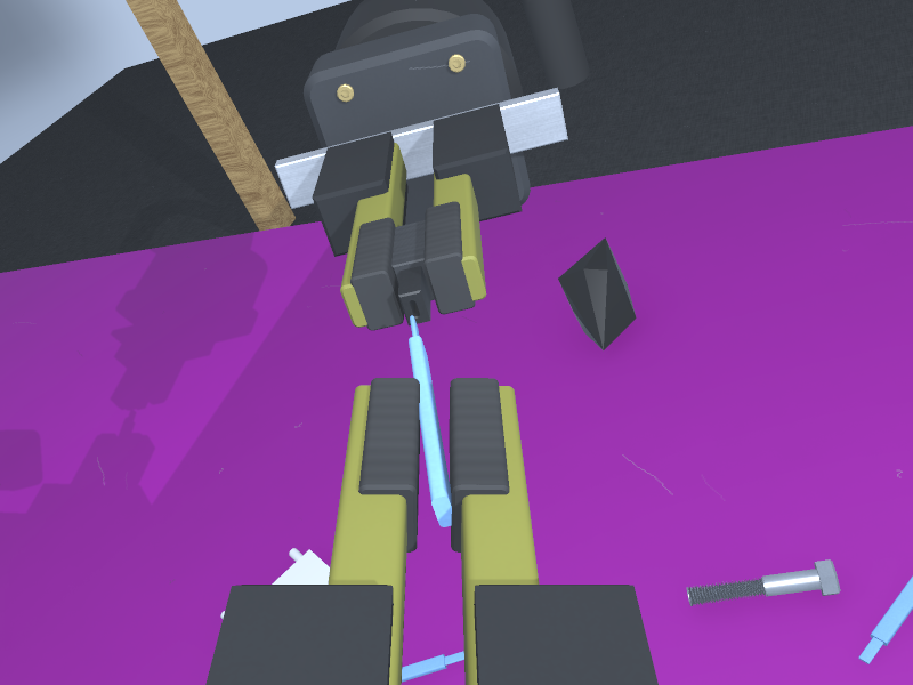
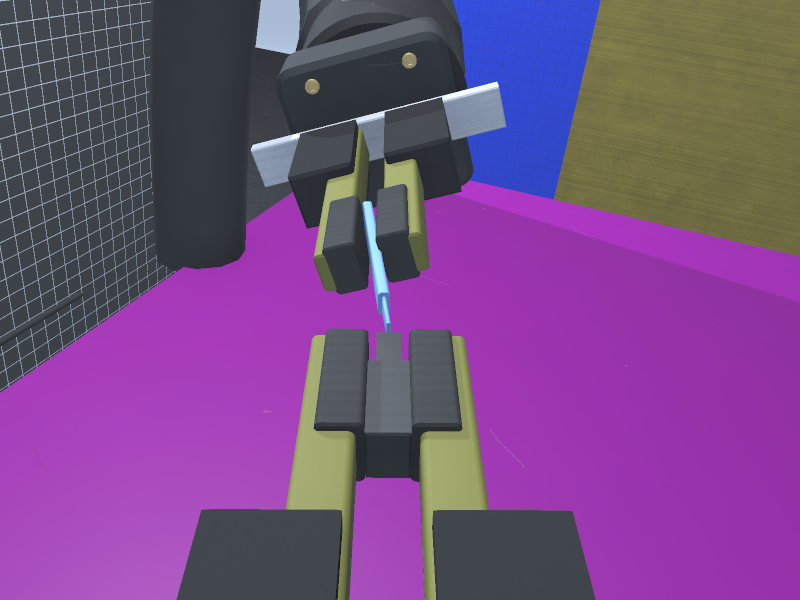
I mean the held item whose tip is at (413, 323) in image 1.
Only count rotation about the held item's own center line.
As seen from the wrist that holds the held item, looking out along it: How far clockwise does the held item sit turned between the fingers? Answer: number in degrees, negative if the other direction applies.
-16

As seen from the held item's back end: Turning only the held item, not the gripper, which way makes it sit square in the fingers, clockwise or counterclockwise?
clockwise

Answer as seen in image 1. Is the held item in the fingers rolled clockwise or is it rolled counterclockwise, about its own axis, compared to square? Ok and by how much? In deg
counterclockwise, 16 degrees
